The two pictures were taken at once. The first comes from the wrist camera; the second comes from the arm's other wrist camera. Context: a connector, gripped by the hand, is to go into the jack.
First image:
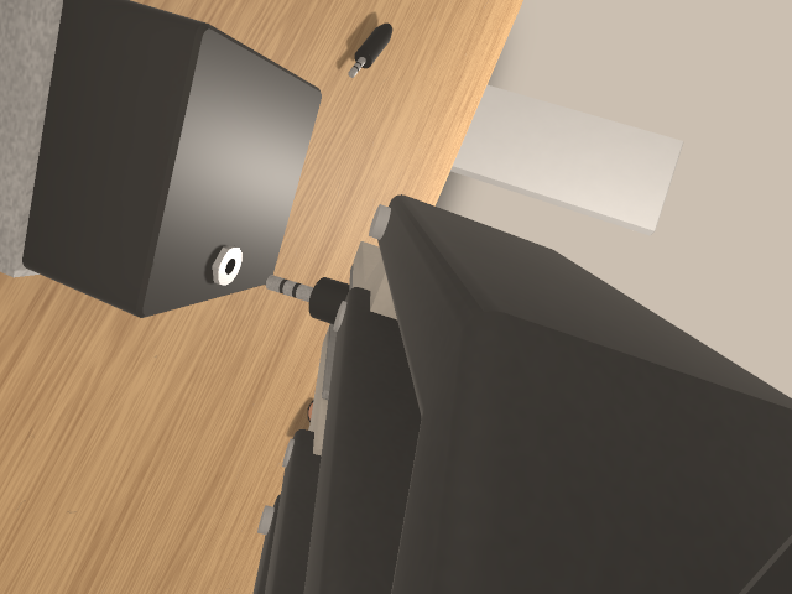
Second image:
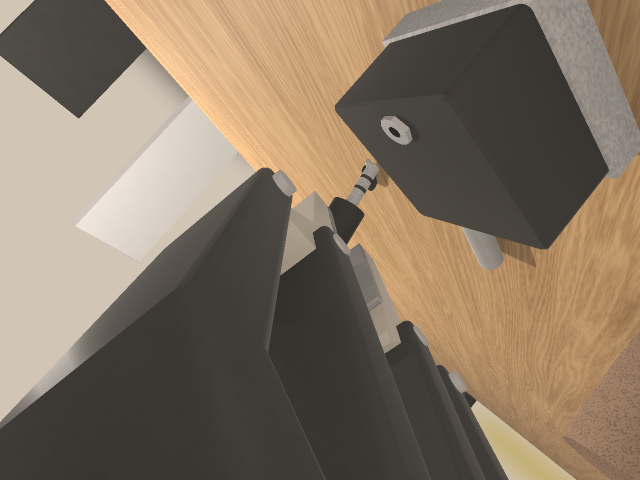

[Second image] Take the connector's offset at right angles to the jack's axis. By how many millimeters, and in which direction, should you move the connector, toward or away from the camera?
2 mm away from the camera
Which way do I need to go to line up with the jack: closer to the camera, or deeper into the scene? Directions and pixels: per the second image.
Deeper into the scene.
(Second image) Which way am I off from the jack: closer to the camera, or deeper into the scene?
Closer to the camera.
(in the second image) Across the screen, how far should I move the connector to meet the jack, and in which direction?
2 mm to the left
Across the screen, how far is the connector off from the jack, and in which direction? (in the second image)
2 mm to the right
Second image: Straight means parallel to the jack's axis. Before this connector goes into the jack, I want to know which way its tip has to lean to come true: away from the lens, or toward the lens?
Toward the lens
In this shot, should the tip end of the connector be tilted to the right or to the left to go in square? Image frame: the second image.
It should be tilted to the right.
